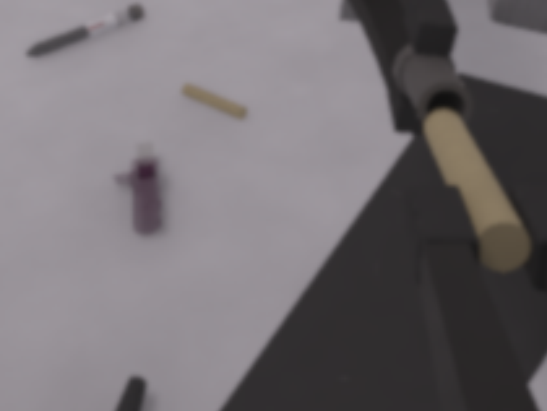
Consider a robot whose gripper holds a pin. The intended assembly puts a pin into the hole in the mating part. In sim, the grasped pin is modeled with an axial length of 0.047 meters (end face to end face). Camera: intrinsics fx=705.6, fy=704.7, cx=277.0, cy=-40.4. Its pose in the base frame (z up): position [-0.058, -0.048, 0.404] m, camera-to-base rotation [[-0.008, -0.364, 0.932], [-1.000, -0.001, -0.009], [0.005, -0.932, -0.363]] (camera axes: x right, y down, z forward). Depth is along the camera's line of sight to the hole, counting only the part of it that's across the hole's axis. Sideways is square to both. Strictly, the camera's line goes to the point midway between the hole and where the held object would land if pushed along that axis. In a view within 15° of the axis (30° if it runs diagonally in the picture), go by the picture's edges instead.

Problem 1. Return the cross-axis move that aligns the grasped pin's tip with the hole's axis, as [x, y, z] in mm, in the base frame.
[0.7, -0.5, 4.4]
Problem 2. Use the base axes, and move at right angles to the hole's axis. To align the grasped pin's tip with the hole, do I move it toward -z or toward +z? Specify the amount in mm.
4.4 mm +z
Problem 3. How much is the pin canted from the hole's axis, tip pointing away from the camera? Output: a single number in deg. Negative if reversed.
3.8
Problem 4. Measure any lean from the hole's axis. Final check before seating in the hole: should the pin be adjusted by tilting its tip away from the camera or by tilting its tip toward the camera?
It should be adjusted by tilting its tip 3.8° toward the camera.
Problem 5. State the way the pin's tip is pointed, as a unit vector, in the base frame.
[0.98, -0.04, -0.21]
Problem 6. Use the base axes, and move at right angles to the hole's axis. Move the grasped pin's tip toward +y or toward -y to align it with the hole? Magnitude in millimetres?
0.5 mm -y
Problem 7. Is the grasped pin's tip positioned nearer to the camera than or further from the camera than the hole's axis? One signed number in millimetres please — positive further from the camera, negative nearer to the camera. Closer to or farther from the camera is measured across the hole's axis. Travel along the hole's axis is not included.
3.6
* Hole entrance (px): (445, 107)
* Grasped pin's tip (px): (443, 127)
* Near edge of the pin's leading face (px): (434, 112)
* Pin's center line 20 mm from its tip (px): (463, 168)
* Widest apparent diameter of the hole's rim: 39 px
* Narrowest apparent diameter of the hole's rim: 35 px
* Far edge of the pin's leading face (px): (451, 143)
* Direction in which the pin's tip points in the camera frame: [0.03, -0.16, 0.99]
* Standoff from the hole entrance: 0.9 mm
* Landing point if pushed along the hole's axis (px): (442, 125)
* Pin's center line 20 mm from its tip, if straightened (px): (467, 173)
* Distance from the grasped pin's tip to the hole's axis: 4.5 mm
